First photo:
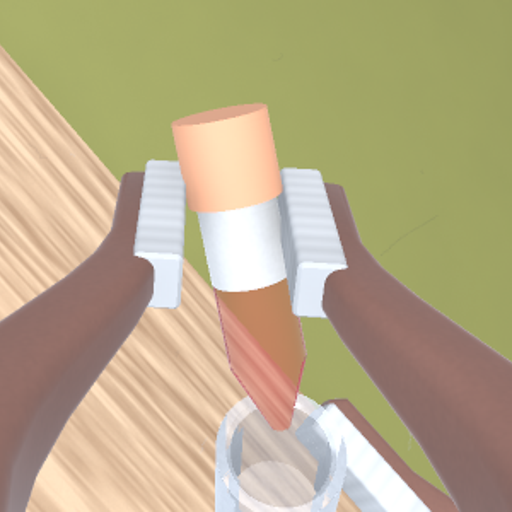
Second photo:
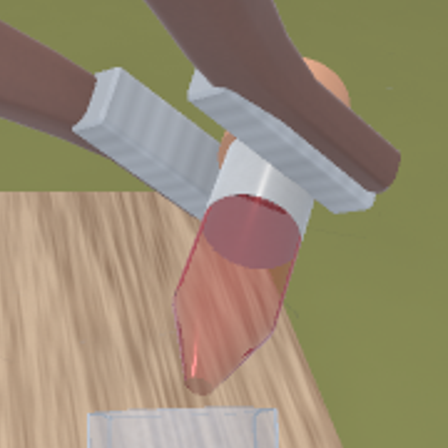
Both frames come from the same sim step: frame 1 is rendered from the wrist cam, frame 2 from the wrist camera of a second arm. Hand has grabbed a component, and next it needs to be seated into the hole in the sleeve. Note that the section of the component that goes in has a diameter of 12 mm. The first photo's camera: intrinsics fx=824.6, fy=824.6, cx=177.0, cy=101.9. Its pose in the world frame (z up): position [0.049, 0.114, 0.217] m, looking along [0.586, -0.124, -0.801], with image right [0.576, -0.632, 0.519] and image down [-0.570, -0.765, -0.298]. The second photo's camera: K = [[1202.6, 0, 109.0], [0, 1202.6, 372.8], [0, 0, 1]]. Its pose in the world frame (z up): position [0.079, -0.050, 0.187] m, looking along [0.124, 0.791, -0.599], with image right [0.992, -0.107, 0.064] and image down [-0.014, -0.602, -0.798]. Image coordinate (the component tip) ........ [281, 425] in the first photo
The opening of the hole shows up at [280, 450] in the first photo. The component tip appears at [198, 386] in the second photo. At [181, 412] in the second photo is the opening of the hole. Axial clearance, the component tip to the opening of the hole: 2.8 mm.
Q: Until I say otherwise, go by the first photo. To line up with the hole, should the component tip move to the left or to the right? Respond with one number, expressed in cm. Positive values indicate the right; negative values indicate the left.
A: 0.04

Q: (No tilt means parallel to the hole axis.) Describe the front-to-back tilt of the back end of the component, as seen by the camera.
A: Leaning away from the camera

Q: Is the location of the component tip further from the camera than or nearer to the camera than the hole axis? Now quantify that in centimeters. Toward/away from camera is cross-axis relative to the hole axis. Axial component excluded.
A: Further, 0.26 cm

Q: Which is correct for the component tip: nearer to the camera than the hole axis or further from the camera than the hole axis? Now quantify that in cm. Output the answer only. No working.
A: Further, 0.26 cm

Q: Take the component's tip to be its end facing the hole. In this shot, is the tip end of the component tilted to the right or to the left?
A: It's tilted to the right.

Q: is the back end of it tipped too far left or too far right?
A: left

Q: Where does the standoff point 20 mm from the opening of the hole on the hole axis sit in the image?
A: [289, 386]

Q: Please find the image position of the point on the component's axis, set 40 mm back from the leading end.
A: [231, 175]

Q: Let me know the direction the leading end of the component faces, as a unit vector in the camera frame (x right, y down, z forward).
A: [0.20, 0.97, 0.10]

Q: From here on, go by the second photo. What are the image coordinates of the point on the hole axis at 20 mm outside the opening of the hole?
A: [176, 225]

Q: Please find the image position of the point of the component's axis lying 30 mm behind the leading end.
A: [262, 200]

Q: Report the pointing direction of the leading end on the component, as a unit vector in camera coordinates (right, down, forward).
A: [-0.30, 0.75, -0.59]

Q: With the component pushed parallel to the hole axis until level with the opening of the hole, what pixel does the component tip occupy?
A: [199, 412]

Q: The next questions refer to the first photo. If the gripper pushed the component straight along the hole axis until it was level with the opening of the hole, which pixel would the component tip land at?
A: [280, 433]

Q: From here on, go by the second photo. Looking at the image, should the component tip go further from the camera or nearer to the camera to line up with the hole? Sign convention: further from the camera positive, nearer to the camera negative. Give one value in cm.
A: -0.18

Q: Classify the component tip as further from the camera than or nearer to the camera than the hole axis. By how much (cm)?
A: Further, 0.18 cm
